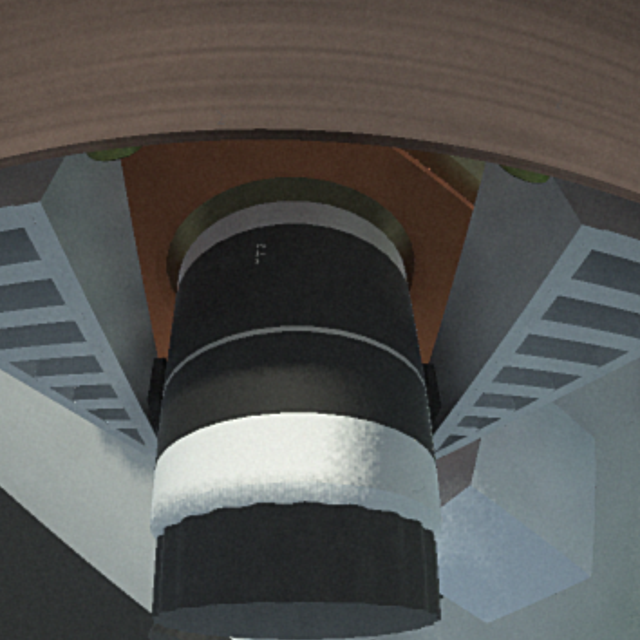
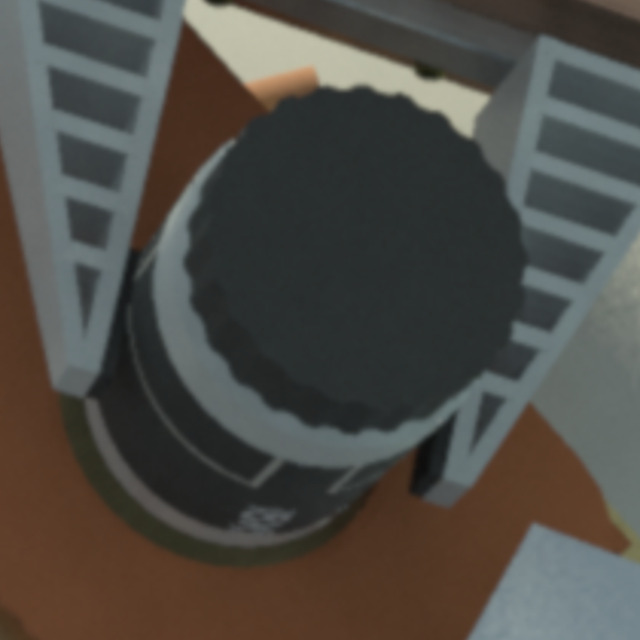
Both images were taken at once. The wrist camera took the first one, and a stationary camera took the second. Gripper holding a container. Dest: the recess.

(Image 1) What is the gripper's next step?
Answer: It's lined up and straight, so push it straight in.
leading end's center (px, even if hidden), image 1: (292, 282)
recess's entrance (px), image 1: (291, 280)
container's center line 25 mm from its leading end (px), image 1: (294, 379)
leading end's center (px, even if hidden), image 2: (232, 399)
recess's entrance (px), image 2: (230, 397)
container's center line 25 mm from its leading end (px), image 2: (278, 348)
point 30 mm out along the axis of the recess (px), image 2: (285, 335)
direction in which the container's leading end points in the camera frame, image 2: [-0.38, 0.14, 0.92]
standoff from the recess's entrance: 0.0 cm
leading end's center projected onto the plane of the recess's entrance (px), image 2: (232, 399)
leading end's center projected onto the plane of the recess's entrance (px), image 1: (292, 281)
